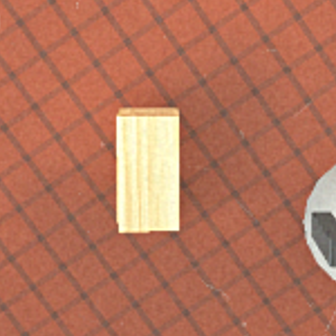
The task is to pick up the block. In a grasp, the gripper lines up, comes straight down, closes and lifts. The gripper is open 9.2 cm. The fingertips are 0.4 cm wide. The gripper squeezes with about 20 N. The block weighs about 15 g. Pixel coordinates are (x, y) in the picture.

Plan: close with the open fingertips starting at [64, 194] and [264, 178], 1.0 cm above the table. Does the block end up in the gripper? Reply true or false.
true
